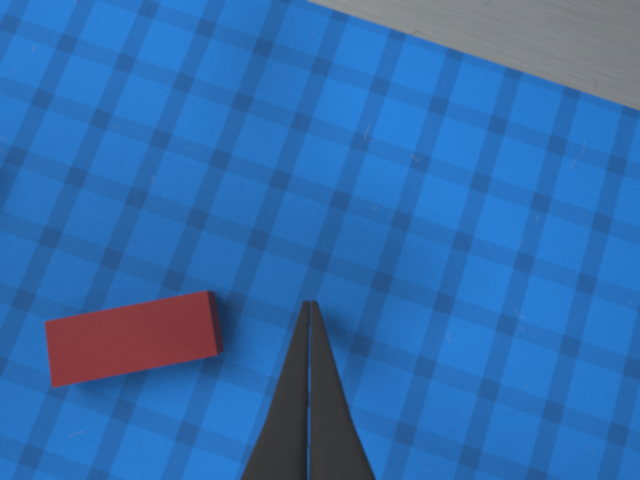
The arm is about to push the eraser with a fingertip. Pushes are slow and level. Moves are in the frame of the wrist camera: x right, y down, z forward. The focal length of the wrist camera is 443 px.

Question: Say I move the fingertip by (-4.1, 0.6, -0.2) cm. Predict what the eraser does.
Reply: It slides along with almost no turn.

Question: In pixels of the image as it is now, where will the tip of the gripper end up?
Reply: (189, 327)

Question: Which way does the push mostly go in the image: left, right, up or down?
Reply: left
